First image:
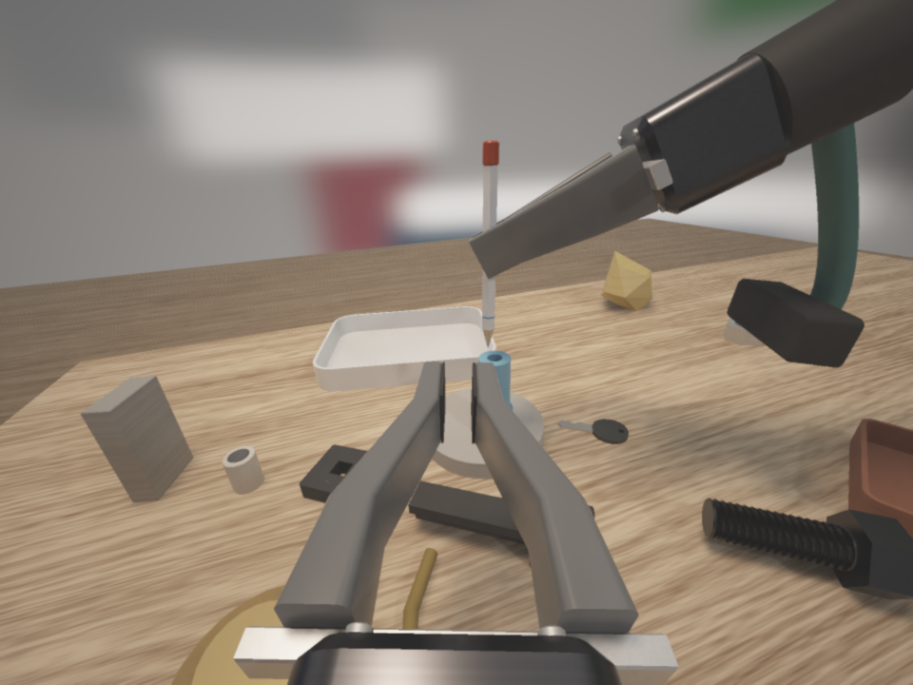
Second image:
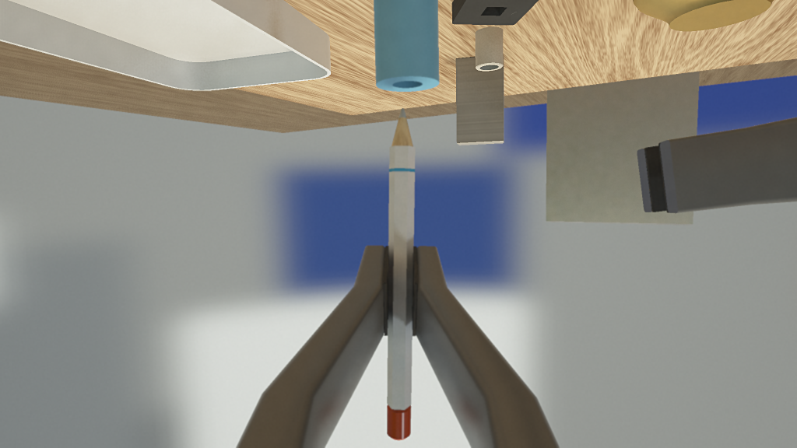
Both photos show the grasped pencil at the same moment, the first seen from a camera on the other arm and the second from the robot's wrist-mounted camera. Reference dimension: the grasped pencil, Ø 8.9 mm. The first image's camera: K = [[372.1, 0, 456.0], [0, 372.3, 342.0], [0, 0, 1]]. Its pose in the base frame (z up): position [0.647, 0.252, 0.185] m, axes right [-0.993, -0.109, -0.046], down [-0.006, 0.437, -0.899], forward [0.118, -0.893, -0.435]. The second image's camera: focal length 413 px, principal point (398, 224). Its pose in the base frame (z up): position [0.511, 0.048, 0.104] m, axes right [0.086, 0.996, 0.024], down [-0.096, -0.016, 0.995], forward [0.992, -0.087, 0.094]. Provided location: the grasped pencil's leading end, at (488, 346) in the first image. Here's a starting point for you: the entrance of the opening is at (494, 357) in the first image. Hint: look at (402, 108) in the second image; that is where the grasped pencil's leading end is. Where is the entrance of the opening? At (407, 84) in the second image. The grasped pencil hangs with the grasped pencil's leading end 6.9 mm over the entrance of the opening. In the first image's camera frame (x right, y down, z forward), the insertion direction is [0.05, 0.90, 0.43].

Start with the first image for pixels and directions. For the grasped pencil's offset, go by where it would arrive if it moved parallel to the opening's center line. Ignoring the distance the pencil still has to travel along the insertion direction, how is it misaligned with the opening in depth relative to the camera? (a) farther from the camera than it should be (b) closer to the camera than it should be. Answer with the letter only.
a

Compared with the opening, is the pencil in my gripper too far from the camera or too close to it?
It's too far from the camera.

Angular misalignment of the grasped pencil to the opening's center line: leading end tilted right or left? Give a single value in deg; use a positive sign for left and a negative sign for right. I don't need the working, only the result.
1.2

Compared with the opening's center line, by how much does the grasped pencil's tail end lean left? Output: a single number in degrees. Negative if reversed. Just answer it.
-1.2

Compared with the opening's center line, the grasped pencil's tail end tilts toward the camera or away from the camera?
away

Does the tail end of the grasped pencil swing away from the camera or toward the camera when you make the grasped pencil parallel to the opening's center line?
toward
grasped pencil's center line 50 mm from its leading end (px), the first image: (489, 269)
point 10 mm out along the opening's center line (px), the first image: (494, 343)
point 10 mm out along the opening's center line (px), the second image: (408, 115)
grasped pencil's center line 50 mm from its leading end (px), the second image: (401, 253)
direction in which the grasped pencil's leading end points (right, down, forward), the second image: [0.01, -1.00, -0.08]
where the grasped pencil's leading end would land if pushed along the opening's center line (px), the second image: (402, 87)
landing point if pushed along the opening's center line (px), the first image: (488, 356)

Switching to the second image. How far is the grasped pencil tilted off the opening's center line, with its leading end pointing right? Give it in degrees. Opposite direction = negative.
2.0
